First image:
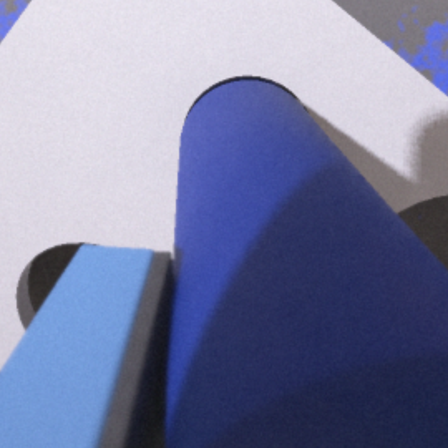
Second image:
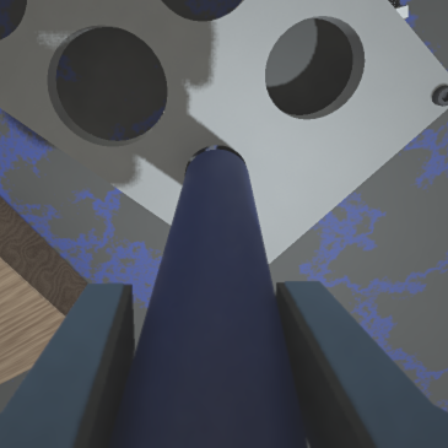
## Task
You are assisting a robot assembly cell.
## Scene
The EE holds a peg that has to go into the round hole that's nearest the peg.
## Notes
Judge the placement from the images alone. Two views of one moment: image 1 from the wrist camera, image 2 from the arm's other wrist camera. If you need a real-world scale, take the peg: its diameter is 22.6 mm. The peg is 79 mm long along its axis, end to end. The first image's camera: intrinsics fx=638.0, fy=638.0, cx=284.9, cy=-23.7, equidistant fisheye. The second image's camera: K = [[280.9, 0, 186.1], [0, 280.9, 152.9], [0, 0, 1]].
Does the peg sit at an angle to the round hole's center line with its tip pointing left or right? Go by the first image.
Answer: Left

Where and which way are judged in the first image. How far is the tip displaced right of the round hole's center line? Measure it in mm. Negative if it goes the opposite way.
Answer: 0

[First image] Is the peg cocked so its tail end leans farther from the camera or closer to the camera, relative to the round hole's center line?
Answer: Closer

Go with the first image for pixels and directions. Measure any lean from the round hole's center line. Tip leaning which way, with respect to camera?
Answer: Away from the camera.
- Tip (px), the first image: [247, 146]
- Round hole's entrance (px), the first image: [248, 141]
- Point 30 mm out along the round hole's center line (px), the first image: [238, 202]
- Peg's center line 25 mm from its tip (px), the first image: [264, 196]
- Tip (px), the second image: [217, 179]
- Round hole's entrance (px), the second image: [216, 174]
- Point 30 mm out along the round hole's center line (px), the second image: [228, 221]
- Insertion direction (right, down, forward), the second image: [-0.01, -0.35, 0.94]
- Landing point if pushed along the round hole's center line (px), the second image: [215, 174]
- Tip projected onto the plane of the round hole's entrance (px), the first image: [248, 140]
